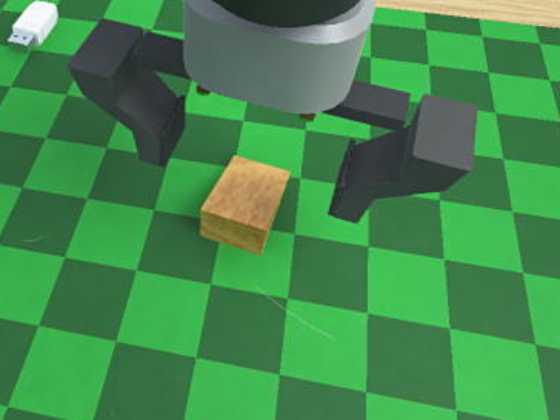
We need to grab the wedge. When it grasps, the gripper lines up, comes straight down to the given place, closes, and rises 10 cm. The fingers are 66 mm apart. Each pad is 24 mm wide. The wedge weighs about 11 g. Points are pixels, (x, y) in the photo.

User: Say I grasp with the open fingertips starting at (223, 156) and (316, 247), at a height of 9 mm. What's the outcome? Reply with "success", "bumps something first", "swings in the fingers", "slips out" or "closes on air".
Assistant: slips out
